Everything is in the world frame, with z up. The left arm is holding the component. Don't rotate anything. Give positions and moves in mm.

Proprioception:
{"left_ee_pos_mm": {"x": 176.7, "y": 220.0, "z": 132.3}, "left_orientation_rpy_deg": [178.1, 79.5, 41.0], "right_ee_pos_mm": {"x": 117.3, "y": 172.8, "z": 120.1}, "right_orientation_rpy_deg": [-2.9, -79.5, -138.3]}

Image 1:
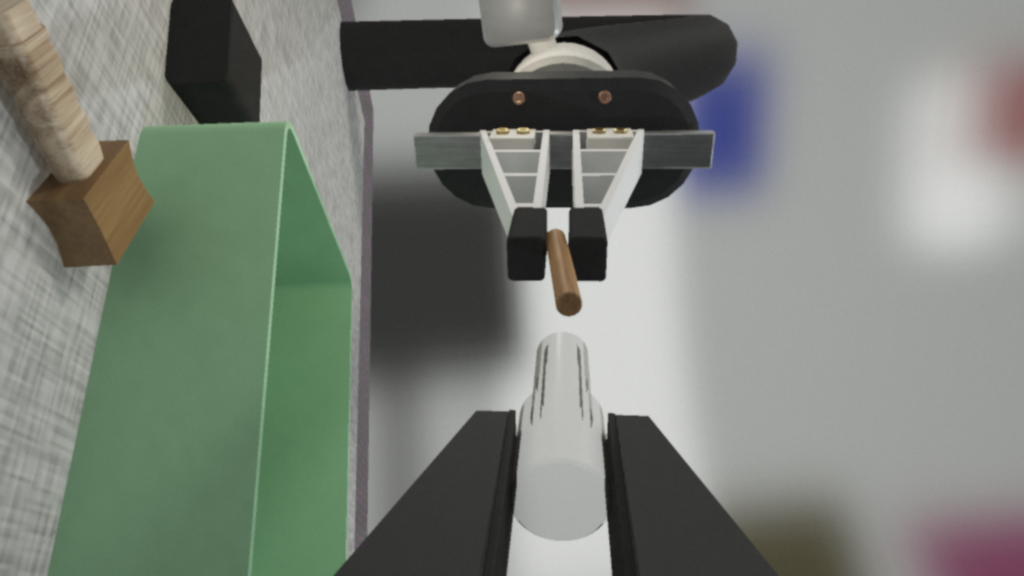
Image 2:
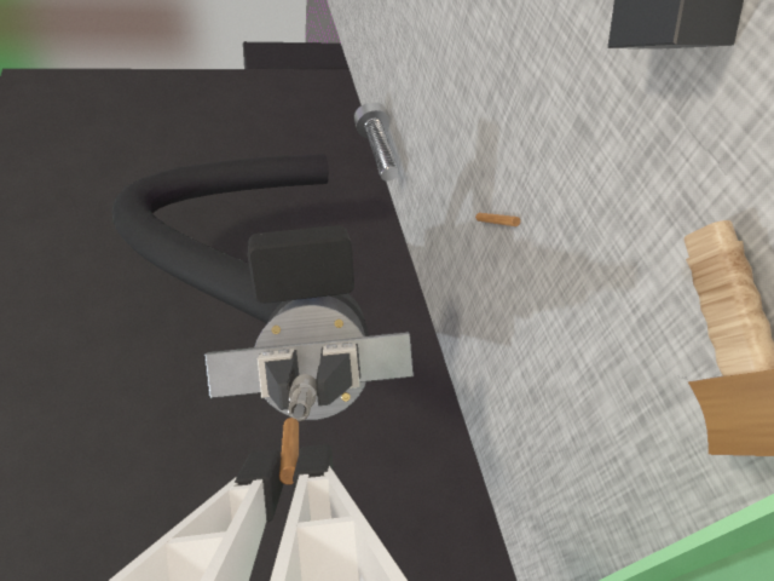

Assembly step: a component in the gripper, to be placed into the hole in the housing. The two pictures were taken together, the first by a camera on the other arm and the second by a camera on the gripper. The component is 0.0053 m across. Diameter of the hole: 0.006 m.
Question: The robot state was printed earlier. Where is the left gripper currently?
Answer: {"x": 176.7, "y": 220.0, "z": 132.3}
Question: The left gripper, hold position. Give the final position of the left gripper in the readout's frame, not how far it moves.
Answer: {"x": 176.7, "y": 220.0, "z": 132.3}
